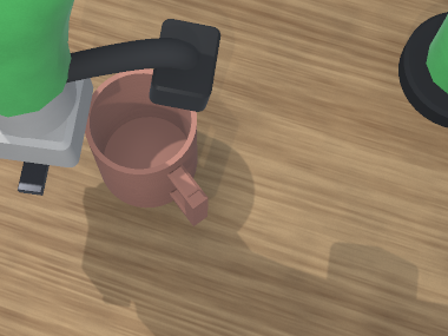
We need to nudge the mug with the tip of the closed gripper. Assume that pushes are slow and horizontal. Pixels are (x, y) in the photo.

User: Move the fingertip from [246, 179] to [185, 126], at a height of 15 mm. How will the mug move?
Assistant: It slides, and turns counterclockwise by about 25° (seen from above).
